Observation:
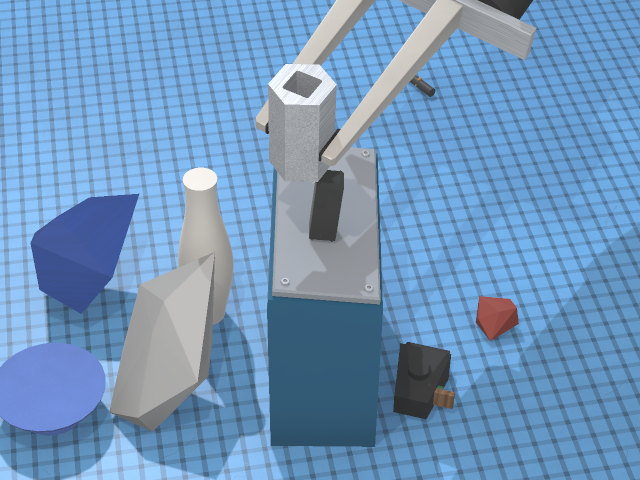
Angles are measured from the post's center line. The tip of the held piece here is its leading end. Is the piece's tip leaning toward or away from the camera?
It's leaning away from the camera.

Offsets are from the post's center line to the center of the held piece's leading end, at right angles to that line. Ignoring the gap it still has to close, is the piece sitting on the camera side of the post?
Yes

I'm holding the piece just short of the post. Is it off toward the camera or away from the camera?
It's off toward the camera.

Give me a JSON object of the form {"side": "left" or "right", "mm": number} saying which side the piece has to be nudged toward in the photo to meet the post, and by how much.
{"side": "right", "mm": 14.1}

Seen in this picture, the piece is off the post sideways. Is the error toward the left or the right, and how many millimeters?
Toward the left, 14.1 mm

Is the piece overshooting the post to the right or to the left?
left

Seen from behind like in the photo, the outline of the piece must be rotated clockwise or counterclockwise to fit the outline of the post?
counterclockwise

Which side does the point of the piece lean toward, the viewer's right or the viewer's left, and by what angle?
The viewer's right, 5°

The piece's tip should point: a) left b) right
a
